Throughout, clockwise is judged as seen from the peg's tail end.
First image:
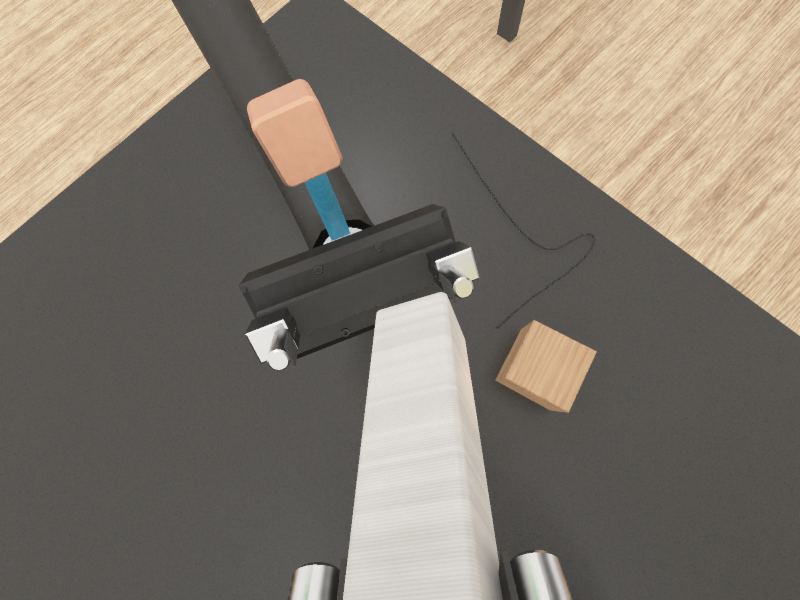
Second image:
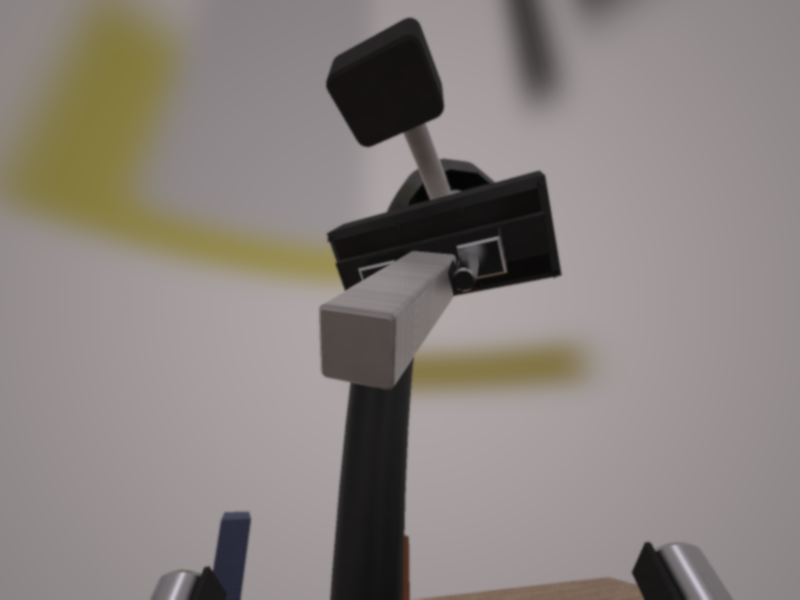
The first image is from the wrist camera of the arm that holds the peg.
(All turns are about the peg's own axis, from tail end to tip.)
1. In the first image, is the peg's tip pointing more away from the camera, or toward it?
Away
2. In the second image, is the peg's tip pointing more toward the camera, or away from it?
Toward
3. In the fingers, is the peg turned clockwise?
No
